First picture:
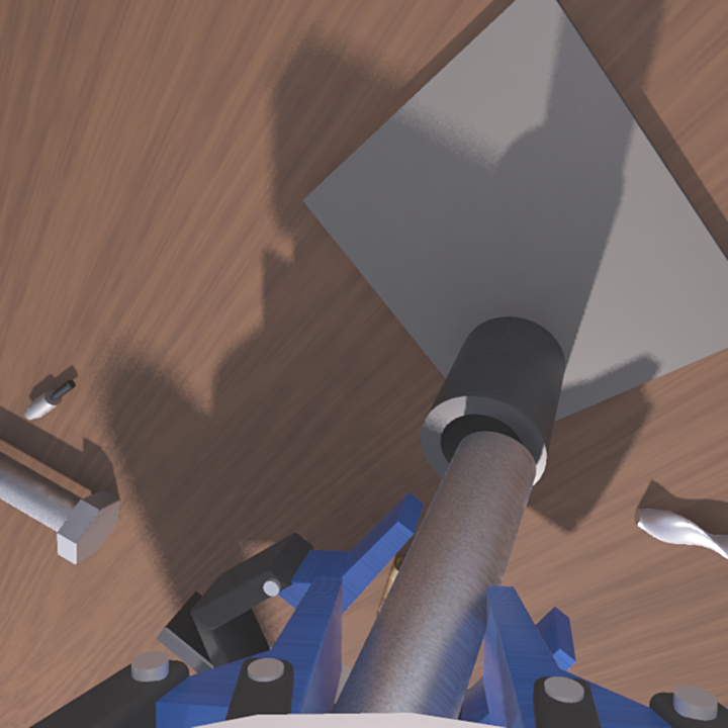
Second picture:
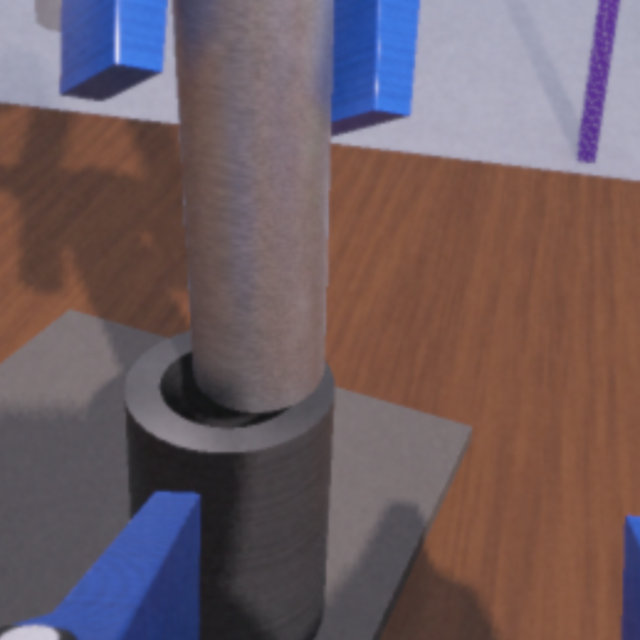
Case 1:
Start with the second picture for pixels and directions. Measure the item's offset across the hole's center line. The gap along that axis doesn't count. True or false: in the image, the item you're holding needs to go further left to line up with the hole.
True
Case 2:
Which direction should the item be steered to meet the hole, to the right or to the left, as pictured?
It should be steered to the left.
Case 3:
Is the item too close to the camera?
No.
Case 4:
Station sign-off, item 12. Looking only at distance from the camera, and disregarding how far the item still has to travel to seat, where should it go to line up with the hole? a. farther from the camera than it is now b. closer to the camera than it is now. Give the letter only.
b
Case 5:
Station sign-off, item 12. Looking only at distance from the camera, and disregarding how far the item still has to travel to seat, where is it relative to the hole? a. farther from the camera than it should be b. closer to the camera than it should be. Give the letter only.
a
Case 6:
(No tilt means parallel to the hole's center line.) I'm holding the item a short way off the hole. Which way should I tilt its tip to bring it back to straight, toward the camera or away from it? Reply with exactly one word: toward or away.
toward
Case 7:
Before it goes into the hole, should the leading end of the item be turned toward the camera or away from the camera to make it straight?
toward
